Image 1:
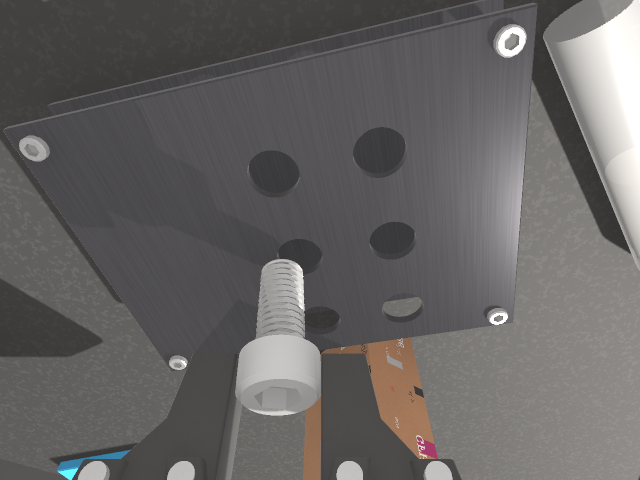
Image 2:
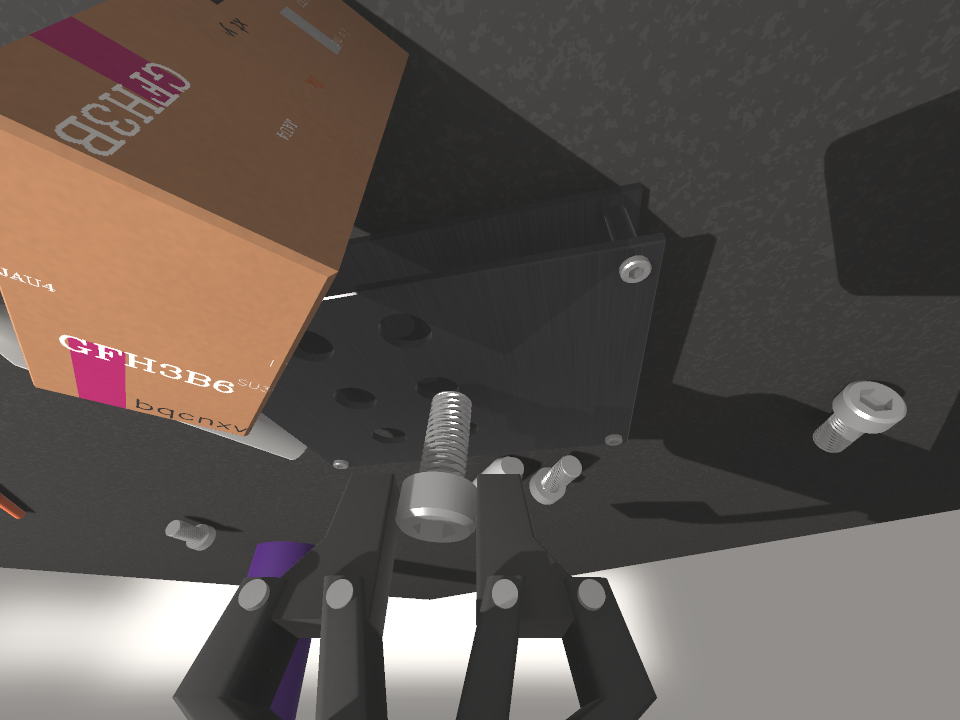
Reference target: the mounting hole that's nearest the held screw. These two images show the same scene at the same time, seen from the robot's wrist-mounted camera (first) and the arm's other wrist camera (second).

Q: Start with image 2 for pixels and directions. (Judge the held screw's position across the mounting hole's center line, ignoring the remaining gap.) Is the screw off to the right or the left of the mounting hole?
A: It's off to the right.
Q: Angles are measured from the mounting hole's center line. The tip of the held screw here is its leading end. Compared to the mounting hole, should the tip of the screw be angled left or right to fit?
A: Left.
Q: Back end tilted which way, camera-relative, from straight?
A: Toward the camera.
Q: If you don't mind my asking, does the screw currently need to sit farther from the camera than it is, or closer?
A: farther
